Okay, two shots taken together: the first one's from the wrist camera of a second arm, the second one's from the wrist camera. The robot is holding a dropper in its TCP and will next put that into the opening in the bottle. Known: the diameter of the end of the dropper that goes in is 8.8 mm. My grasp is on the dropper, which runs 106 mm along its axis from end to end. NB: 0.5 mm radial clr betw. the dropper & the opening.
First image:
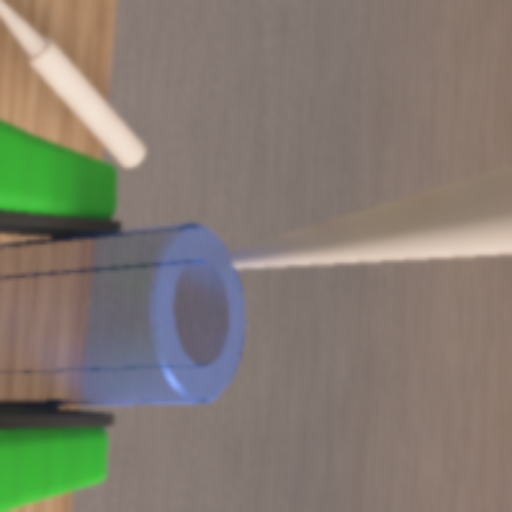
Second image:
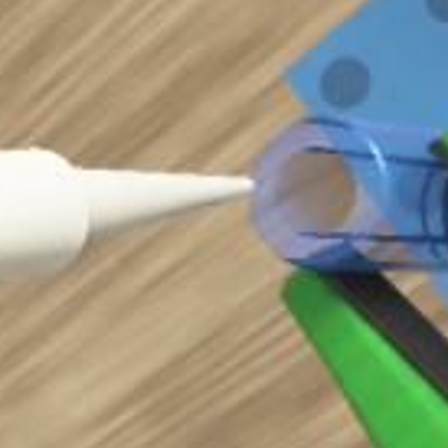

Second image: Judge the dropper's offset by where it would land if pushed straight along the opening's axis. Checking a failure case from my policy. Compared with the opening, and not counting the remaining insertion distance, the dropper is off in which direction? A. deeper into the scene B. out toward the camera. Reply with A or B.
A
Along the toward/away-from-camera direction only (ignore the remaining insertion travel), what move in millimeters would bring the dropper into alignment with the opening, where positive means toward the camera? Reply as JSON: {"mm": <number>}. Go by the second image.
{"mm": 8.0}
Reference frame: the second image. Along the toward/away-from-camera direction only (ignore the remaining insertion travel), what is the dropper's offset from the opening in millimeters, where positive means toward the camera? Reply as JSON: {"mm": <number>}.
{"mm": -8.0}
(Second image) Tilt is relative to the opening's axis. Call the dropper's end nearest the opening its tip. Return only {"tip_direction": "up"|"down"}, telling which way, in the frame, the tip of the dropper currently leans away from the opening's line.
{"tip_direction": "up"}
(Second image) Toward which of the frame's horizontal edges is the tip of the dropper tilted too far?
Toward the top edge
